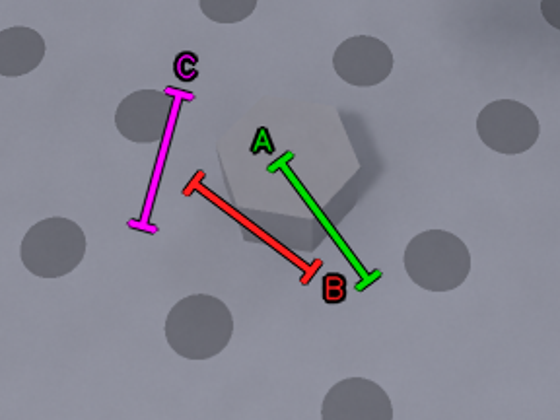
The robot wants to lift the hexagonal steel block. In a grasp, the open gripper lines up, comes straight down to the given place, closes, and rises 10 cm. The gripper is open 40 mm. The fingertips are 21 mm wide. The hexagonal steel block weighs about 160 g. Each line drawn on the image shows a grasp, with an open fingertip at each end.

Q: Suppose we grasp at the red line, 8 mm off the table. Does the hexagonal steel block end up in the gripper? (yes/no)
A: yes
